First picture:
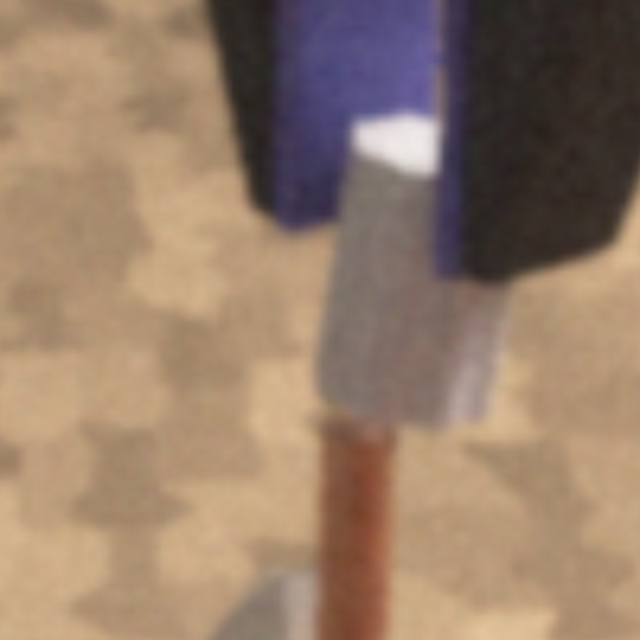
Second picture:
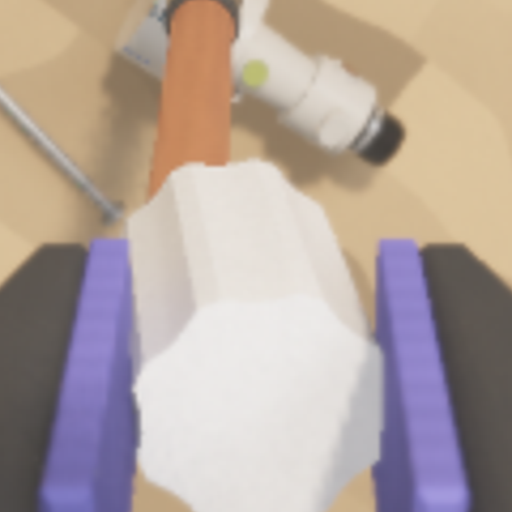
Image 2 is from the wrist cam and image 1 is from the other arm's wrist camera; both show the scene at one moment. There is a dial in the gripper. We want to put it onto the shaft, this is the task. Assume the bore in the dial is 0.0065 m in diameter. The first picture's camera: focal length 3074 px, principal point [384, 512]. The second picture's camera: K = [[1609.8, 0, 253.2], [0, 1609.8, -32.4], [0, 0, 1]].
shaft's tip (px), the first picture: [358, 418]
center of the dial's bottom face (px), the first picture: [400, 395]
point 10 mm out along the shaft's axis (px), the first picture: [362, 299]
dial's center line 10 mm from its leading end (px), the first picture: [421, 279]
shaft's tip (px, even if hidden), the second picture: [182, 260]
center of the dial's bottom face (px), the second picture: [225, 257]
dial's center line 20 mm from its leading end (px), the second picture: [261, 406]
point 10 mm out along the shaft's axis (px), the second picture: [175, 336]
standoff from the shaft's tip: 2.4 mm
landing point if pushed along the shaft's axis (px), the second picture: [225, 241]
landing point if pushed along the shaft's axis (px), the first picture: [399, 423]
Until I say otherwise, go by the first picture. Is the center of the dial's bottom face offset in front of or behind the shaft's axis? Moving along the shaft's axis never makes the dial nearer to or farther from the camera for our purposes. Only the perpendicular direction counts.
in front
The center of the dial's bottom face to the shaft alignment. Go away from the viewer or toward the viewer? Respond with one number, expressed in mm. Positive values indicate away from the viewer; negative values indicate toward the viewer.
+1.0
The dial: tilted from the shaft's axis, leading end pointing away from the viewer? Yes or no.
yes
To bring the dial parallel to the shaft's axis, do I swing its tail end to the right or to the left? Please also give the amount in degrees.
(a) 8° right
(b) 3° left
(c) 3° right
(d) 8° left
d
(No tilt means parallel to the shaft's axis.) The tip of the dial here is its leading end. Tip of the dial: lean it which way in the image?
Right
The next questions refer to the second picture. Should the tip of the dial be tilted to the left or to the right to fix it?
The tip should be tilted to the right.
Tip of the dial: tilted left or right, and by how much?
Left by 7°
